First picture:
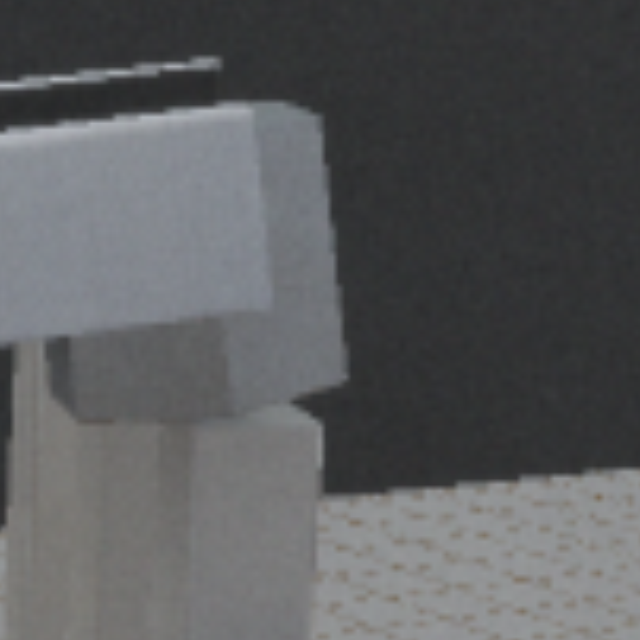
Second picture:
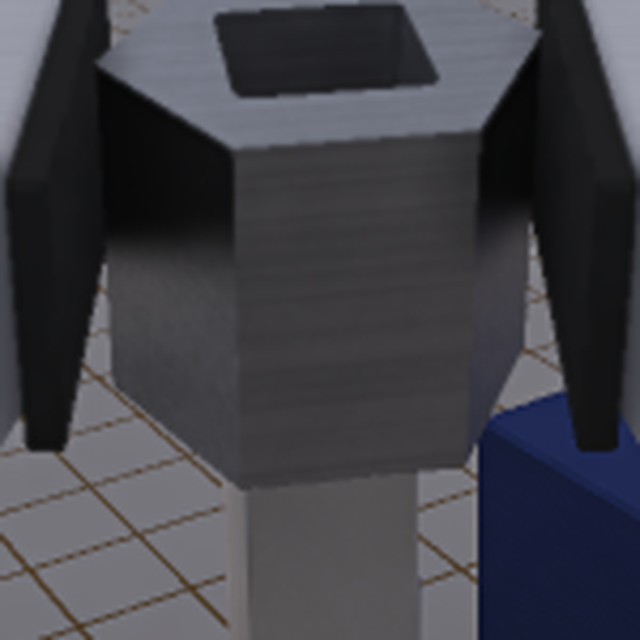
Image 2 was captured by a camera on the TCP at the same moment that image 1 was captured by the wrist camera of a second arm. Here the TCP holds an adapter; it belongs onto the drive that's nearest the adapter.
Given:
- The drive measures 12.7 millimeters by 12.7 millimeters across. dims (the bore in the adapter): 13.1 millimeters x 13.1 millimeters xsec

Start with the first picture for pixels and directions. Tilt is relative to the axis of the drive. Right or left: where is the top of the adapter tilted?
left
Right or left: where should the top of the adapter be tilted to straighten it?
right
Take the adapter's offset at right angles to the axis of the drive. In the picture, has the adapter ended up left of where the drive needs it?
Yes
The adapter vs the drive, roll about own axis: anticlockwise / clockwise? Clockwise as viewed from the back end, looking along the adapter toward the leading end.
Clockwise
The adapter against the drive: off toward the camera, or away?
toward the camera
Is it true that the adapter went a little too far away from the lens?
No
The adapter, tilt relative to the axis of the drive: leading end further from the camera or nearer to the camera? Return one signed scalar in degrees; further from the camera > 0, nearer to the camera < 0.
2
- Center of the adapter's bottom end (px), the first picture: (196, 389)
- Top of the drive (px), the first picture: (241, 413)
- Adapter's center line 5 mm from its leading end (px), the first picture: (190, 337)
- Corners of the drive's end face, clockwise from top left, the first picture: (159, 400), (285, 400), (326, 426), (194, 426)
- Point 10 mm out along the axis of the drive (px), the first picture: (247, 308)
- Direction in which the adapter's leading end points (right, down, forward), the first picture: [0.11, 0.98, 0.13]
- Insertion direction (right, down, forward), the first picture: [-0.05, 0.99, 0.10]
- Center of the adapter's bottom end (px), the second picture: (322, 368)
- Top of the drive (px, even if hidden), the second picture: (313, 369)
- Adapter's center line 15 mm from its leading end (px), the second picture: (322, 182)
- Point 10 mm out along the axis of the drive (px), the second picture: (310, 241)
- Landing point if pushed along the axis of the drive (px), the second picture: (322, 397)
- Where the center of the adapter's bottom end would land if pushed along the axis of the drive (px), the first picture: (195, 412)
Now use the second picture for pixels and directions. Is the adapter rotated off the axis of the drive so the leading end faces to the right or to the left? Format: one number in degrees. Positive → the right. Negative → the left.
-1
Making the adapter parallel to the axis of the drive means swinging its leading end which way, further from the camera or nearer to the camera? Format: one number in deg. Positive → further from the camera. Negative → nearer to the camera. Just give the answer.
-9
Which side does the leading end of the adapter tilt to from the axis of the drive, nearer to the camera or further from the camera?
Further
